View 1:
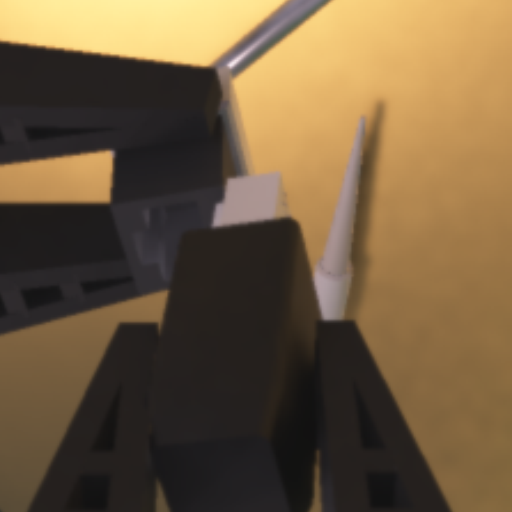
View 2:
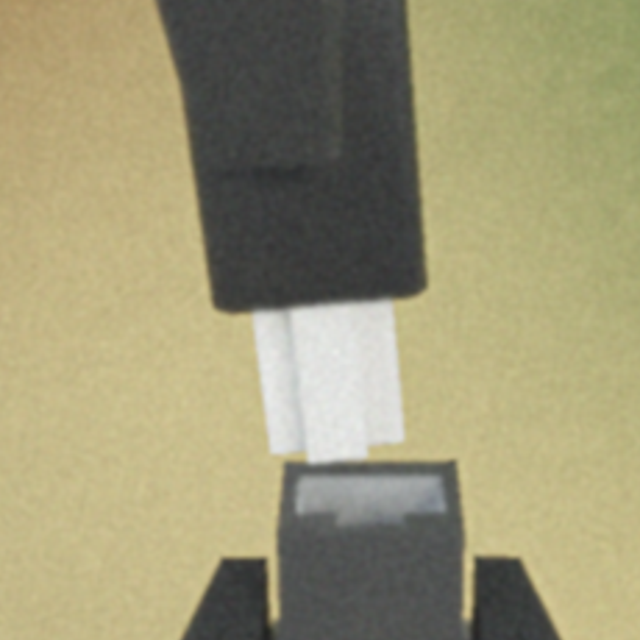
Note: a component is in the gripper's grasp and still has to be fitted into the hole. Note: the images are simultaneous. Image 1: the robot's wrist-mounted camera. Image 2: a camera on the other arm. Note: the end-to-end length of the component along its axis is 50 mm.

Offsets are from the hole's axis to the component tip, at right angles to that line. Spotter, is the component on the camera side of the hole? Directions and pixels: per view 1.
Yes
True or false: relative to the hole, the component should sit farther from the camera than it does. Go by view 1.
True
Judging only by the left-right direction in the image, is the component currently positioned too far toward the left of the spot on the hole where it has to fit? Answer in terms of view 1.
No
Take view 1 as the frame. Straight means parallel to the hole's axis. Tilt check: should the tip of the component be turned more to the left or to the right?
left
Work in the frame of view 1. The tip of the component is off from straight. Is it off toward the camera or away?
away
